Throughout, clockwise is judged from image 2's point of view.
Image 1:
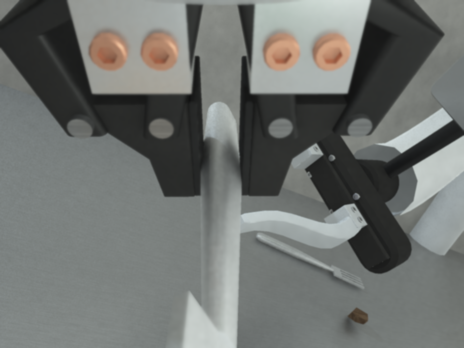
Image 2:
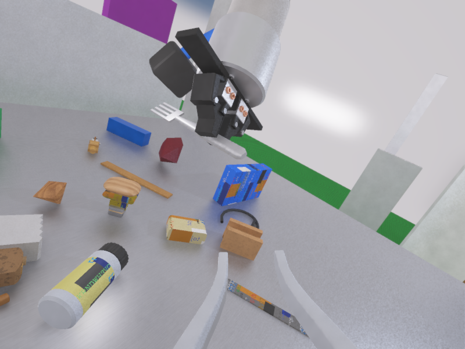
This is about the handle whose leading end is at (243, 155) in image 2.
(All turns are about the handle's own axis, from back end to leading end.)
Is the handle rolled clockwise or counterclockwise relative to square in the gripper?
Clockwise

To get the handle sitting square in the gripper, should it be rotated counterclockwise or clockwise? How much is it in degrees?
Counterclockwise, 27°

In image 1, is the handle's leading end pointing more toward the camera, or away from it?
Away
